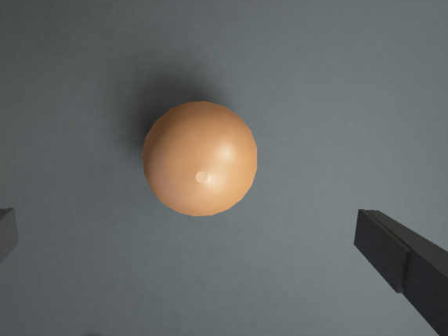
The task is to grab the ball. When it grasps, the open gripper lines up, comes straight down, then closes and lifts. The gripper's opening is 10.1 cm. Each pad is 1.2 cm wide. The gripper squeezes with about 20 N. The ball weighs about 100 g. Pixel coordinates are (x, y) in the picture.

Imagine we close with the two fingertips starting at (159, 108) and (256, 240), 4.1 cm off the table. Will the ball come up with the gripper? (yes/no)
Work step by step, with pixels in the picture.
Way in: clear.
The fingers overlap it by 2.7 cm from their tips.
Width at the pads: 6.6 cm
Once gripped, the pads press on it about 10° from head-on.
Weight: about 100 g
Center of mass: (199, 158), 0.1 cm horizontally from the middle of where it's gripped
The pads can hold that.
Answer: yes
